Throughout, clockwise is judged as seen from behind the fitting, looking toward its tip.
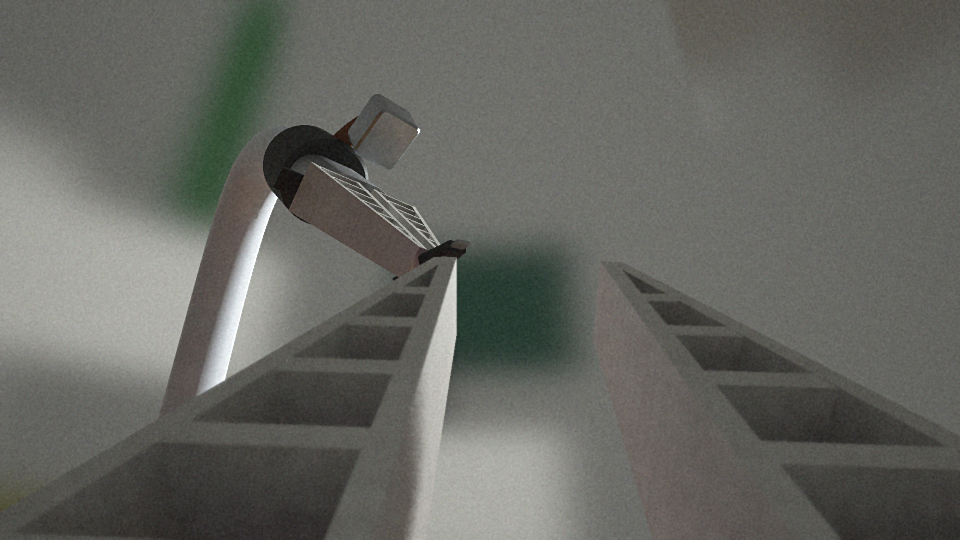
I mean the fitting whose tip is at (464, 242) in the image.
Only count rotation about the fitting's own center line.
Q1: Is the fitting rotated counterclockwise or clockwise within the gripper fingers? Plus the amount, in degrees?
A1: 9° clockwise
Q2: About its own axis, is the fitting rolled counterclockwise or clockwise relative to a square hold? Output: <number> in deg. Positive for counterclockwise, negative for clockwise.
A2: -9
